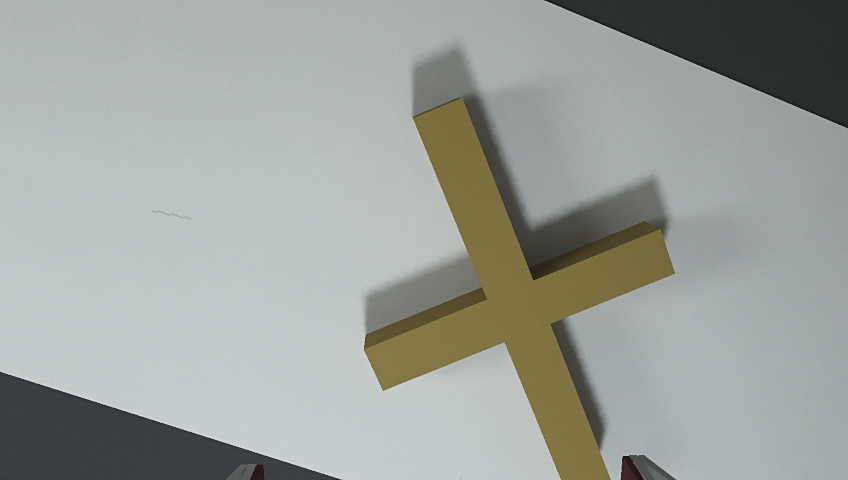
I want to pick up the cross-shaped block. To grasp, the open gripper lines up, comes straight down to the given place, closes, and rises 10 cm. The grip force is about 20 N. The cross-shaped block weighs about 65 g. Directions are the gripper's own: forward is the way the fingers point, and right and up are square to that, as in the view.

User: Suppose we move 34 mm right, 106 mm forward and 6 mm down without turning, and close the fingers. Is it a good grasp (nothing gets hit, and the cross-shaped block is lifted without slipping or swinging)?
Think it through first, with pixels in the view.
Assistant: Open fingertips: [410, 332] and [615, 328]
Their height above the table: 7 mm
Way in: a finger hits the cross-shaped block at [406, 348].
Answer: No.

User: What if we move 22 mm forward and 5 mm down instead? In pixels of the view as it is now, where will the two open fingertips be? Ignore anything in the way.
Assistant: [282, 445] and [591, 438]

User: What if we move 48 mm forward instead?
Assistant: [296, 384] and [566, 379]
